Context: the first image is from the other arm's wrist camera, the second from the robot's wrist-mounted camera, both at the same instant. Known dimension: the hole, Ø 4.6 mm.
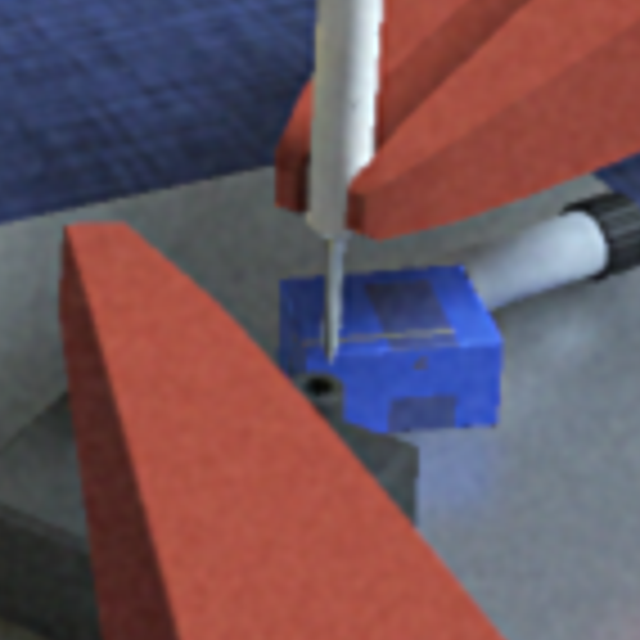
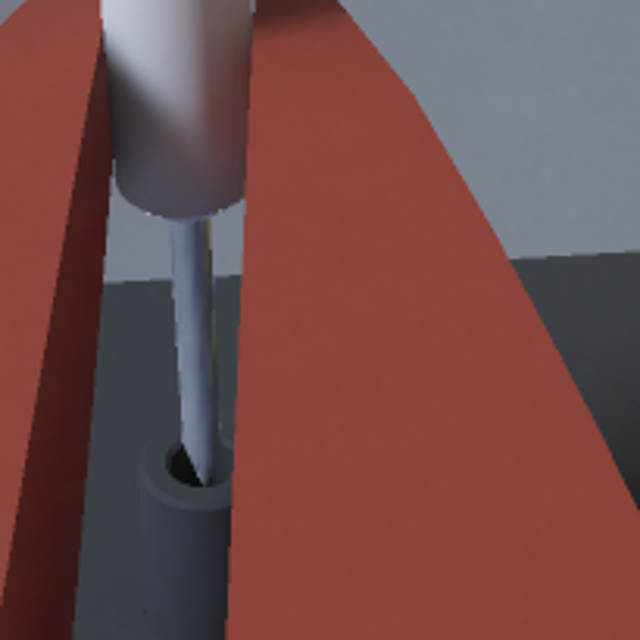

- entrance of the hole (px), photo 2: (203, 460)

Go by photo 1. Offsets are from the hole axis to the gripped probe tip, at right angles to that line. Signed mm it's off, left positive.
-1.9 mm

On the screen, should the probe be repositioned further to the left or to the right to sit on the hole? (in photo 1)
It should be repositioned further to the left.
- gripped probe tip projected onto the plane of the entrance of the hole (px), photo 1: (328, 372)
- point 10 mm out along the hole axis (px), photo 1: (316, 332)
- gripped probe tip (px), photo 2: (205, 483)
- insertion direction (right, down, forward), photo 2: [0.00, 0.88, 0.47]
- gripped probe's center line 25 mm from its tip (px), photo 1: (336, 227)
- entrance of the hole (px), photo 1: (316, 385)
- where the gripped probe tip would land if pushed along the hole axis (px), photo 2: (205, 503)
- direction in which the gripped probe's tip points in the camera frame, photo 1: [0.06, 0.89, 0.45]

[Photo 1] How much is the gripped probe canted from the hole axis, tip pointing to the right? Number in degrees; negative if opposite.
-2

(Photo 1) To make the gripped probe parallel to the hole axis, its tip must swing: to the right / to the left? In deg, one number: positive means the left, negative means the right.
-2
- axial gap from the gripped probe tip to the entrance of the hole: 1.7 mm
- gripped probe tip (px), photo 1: (328, 363)
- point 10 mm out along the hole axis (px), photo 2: (199, 346)

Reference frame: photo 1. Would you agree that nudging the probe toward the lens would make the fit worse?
No

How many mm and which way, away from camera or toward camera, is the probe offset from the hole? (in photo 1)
3.7 mm away from the camera.
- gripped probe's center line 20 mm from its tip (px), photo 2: (191, 249)

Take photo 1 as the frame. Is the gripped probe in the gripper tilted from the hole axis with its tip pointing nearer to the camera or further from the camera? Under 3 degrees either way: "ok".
ok

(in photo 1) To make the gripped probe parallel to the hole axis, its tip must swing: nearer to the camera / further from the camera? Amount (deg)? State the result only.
further, 1 degree
